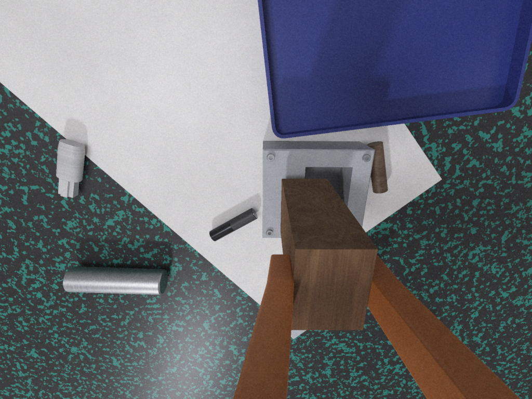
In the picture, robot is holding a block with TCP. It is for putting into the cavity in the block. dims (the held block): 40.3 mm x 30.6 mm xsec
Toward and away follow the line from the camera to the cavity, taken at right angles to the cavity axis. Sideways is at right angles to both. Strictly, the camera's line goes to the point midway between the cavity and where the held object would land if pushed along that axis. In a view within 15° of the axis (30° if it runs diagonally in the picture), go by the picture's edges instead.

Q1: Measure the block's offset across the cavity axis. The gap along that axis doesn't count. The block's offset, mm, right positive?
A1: -18.1 mm
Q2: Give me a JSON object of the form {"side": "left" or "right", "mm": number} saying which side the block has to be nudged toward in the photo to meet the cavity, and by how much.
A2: {"side": "right", "mm": 18.1}
